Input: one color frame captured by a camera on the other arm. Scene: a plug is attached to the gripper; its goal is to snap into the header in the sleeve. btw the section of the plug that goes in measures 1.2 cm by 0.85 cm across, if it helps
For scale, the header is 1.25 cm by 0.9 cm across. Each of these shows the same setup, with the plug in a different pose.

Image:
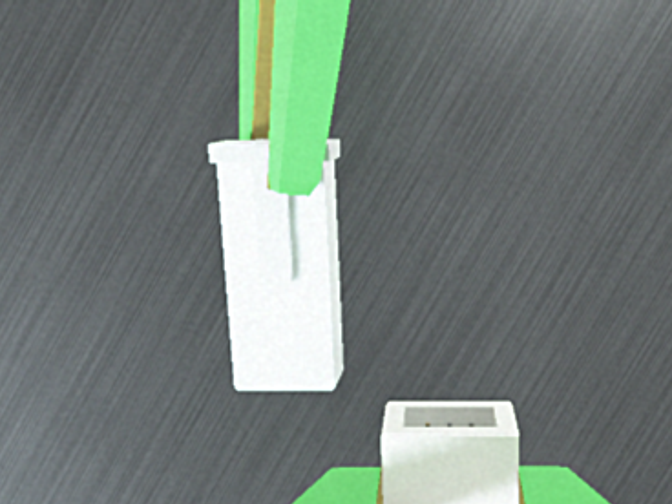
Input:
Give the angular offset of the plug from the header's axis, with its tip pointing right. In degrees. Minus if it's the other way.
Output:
1
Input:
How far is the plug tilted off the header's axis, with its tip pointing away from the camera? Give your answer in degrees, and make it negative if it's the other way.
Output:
0
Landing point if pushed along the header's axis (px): (294, 438)

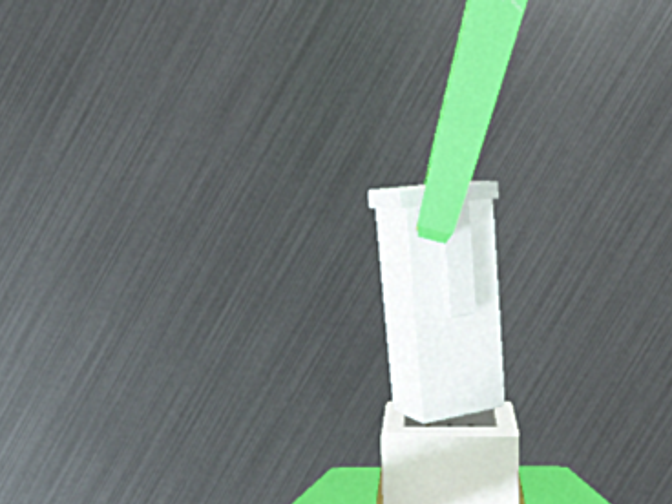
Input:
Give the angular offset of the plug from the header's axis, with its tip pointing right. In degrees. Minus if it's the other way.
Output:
4
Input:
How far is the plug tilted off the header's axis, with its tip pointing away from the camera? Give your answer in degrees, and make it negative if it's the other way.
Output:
-3
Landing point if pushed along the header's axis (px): (449, 423)

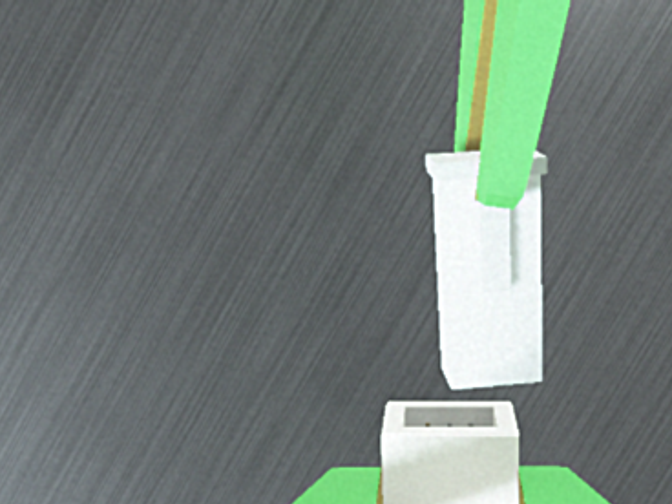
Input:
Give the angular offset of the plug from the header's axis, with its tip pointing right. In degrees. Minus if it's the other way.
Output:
2
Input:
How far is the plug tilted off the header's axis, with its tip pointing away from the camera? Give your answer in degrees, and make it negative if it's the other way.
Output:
4
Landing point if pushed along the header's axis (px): (490, 415)

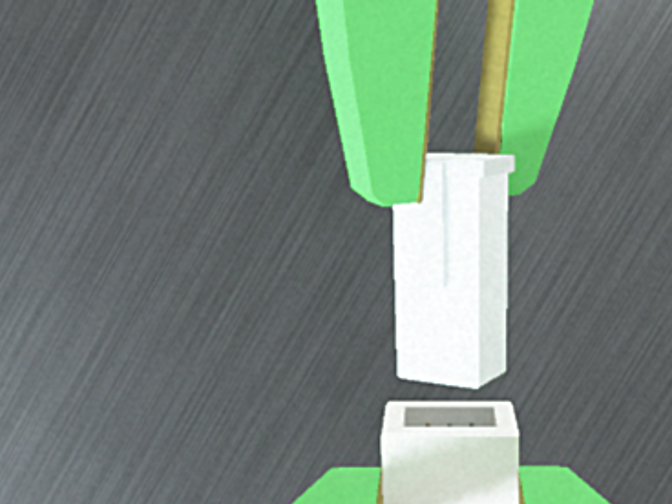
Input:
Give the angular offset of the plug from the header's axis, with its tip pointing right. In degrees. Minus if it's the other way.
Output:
1
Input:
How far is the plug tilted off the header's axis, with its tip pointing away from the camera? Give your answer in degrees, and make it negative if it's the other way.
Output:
0
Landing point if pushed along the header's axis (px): (452, 412)

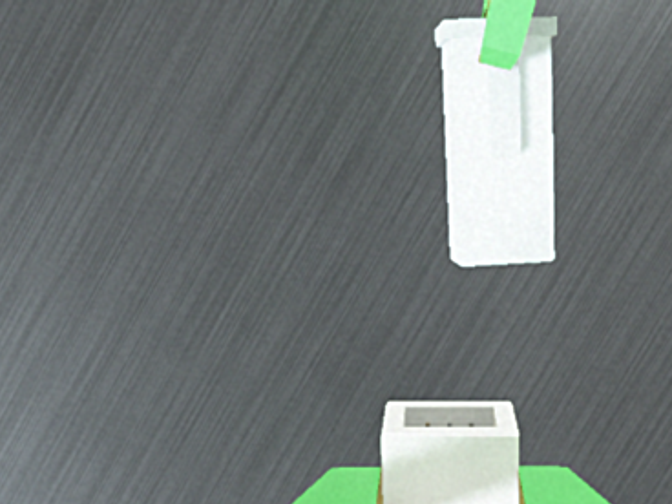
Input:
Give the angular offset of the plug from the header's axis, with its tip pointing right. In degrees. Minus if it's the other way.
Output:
2
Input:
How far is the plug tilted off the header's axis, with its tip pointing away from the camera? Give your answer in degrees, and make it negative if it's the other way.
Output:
-4
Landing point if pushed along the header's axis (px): (498, 415)

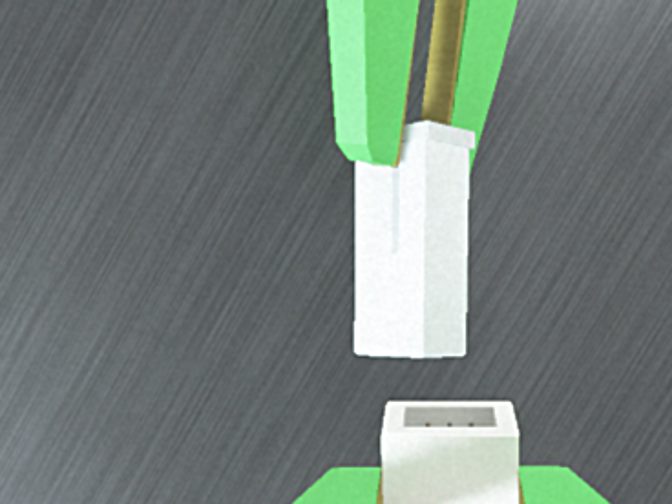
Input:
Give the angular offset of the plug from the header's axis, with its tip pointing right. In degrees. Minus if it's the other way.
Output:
-1
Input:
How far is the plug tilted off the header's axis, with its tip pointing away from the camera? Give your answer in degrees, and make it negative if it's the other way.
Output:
-13
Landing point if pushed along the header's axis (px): (410, 417)
